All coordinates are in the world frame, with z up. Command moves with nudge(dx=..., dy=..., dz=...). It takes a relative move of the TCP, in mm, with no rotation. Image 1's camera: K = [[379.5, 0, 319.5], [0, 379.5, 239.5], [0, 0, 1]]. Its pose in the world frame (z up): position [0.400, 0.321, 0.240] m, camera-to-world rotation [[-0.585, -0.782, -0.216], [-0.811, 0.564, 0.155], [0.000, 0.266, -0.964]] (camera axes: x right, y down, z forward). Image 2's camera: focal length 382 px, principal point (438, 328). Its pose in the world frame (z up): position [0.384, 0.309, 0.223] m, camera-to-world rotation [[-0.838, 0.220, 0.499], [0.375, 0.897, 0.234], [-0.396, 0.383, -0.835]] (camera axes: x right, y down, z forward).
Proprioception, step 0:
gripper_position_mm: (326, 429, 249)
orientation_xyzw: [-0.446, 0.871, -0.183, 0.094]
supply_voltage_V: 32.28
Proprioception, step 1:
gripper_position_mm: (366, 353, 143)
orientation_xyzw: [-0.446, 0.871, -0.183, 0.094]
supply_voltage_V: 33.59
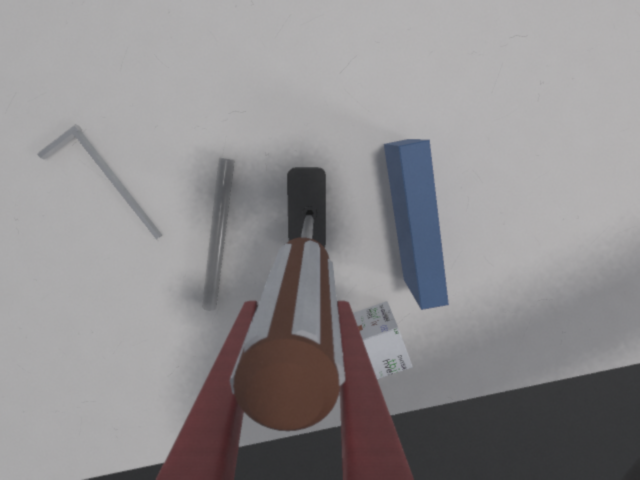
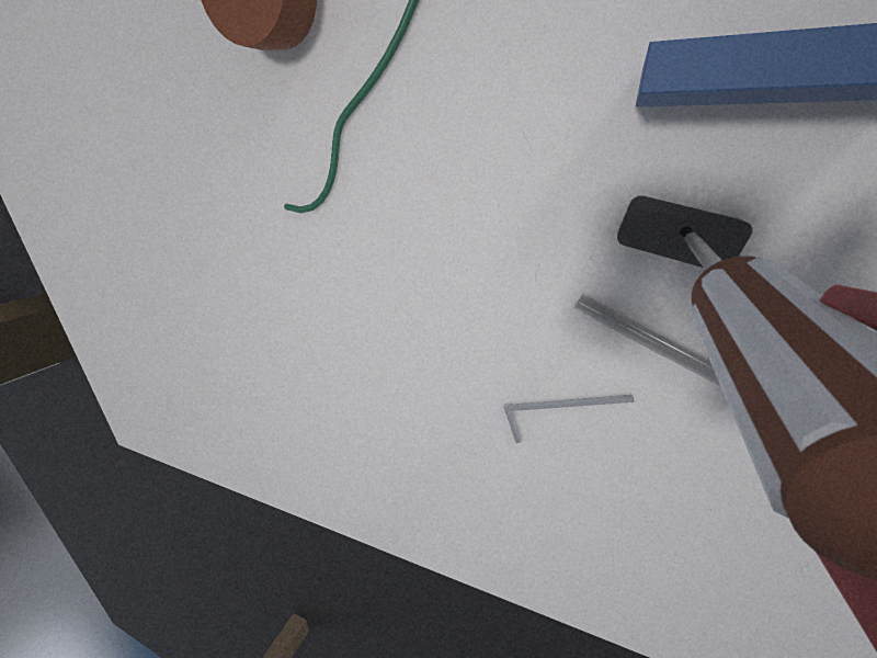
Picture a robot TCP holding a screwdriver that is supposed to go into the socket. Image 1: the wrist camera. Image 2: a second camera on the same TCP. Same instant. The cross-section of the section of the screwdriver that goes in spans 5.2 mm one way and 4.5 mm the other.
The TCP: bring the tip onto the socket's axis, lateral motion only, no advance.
nudge(dx=0, dy=0, dz=0)

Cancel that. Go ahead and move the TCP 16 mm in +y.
nudge(dx=0, dy=16, dz=0)

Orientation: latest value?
[-0.446, 0.871, -0.183, 0.094]
